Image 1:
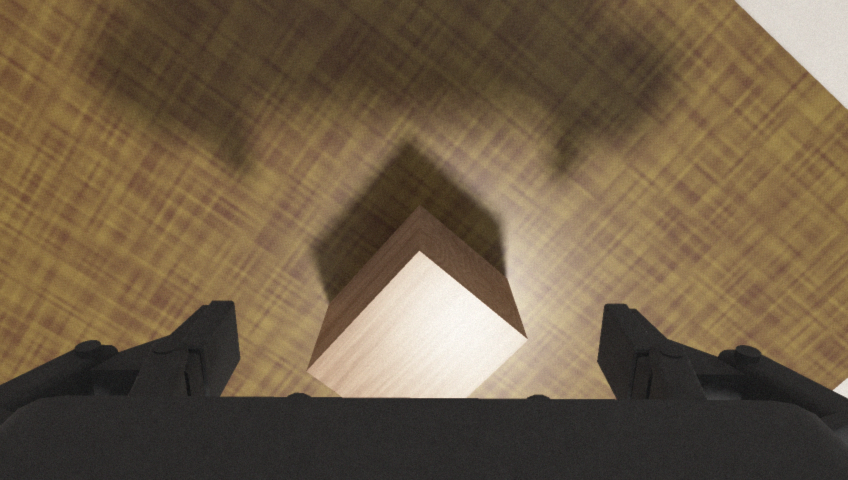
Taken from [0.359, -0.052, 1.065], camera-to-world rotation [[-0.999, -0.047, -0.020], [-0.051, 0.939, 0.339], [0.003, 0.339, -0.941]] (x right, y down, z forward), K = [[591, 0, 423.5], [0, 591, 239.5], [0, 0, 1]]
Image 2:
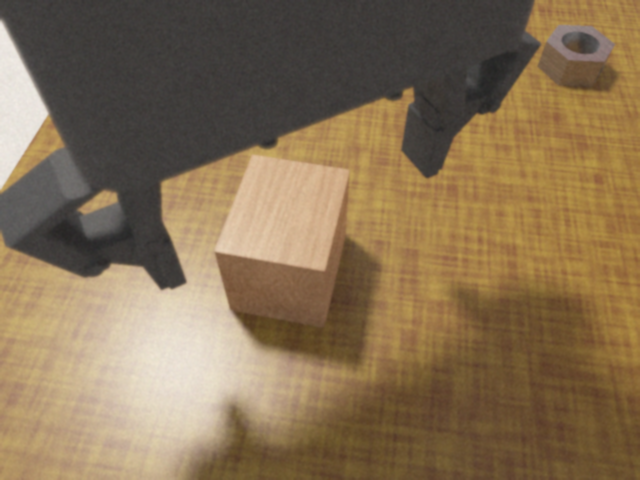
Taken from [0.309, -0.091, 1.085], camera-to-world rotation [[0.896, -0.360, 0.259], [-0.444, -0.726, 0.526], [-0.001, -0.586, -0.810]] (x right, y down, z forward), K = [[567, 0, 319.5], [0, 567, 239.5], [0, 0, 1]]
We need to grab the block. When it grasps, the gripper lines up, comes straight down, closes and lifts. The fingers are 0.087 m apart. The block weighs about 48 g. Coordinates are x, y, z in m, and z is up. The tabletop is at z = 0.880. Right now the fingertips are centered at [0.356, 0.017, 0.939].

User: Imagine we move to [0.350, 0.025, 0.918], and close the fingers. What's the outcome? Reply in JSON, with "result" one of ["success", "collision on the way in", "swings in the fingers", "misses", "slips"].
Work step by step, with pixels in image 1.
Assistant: Open fingertips: [282, 319] and [595, 322]
Their height above the table: 0.038 m
Way in: clear.
The fingers overlap it by 0.004 m from their tips.
Width at the pads: 0.053 m
Once gripped, the pads press on it about 15° from head-on.
Weight: about 48 g
Center of mass: [416, 320], 0.009 m horizontally from the middle of where it's gripped
The pads can hold that.
Answer: {"result": "success"}
